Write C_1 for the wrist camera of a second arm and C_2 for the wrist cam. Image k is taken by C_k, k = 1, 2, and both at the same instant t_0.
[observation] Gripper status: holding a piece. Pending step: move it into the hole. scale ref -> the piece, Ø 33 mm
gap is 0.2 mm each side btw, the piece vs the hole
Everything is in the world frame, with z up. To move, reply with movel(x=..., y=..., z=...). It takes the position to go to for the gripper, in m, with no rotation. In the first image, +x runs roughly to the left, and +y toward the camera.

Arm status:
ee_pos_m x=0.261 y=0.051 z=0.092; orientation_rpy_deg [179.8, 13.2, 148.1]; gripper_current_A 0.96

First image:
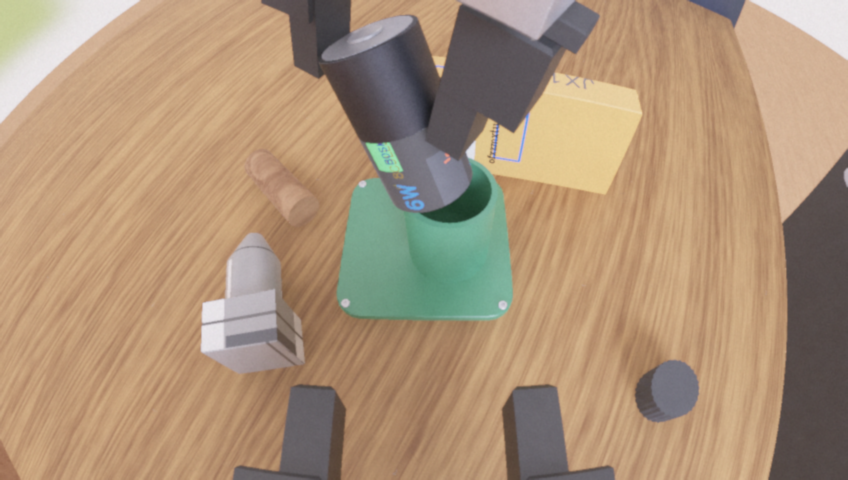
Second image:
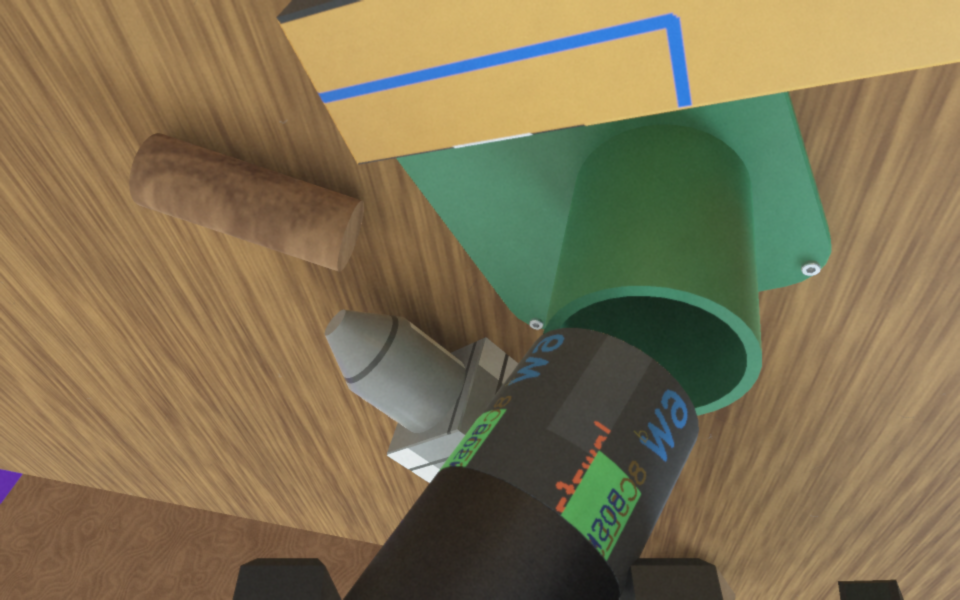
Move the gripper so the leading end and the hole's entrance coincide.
movel(x=0.254, y=0.049, z=0.086)
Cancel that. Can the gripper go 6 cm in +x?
movel(x=0.321, y=0.051, z=0.092)
